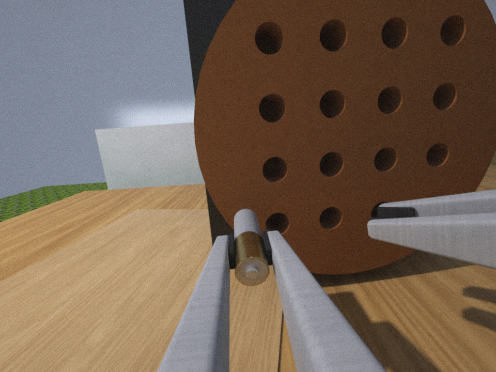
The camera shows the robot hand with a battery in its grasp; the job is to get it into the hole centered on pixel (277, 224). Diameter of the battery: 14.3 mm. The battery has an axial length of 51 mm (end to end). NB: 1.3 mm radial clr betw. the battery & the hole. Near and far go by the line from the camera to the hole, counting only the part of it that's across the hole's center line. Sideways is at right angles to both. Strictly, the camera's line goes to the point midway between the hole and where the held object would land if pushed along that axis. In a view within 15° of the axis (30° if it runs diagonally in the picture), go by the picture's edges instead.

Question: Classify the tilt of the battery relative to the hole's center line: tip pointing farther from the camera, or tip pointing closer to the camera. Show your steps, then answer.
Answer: Tip at (245,219)
50 mm back along its center line: (252,272)
If it were straight, that would be at (257,265)
The difference has a component of 5.0 px farther from the camera
At about 2.17 px/mm, that's 5.0 / 2.17 = 2.3 mm
Its rear end leans asin(2.3 / 50) = 3° that way, so its tip points closer to the camera
=> closer
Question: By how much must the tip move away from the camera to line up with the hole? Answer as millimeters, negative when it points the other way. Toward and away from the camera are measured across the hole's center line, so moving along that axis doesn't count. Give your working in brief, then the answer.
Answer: Tip at (245,219), hole at (277,224)
Gap along the axis ≈ 13.4 mm
Pushed straight in, it lands at (243,212)
Its miss has a component of 24.8 px closer to the camera
Scale that way ≈ 1.37 px/mm
Offset = 24.8 / 1.37 = 18.1 mm
=> 18.1
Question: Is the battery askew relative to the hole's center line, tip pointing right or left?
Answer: right
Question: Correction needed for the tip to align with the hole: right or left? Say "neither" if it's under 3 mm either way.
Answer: right
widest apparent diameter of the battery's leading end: 23 px
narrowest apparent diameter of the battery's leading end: 21 px
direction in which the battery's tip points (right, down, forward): [-0.06, -0.30, 0.95]
